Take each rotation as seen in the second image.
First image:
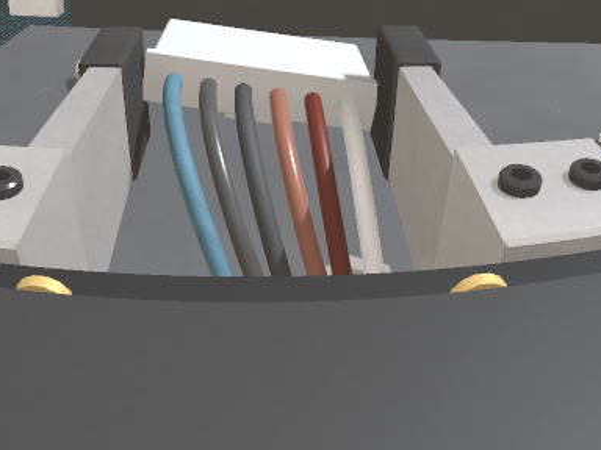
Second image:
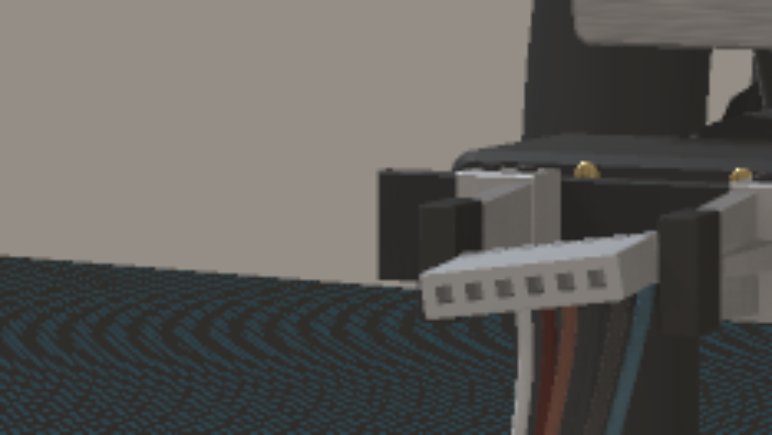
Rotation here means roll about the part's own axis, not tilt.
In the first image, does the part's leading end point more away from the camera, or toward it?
Away

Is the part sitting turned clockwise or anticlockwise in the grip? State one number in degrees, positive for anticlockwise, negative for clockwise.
8
